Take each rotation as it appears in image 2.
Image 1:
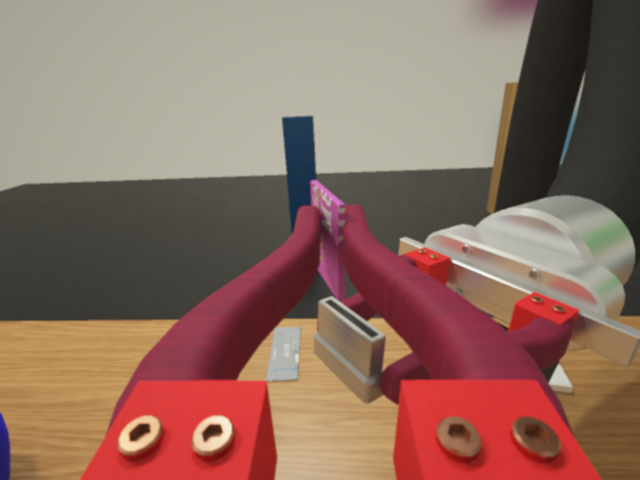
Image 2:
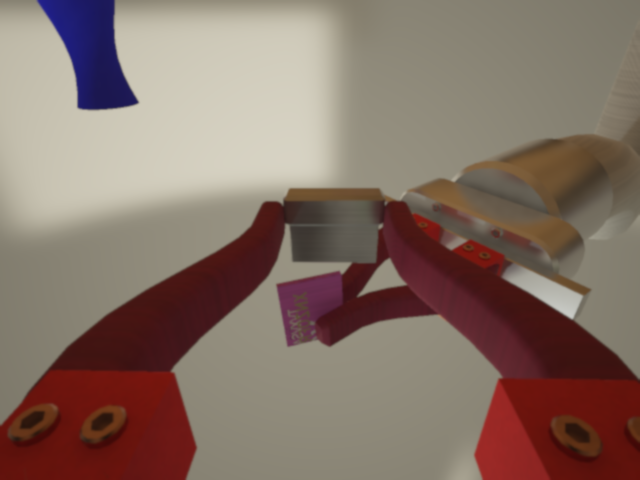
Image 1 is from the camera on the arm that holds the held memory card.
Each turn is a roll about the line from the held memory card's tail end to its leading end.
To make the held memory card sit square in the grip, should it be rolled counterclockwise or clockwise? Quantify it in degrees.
Counterclockwise, 20°
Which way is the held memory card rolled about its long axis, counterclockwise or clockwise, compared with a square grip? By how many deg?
Clockwise, 20°
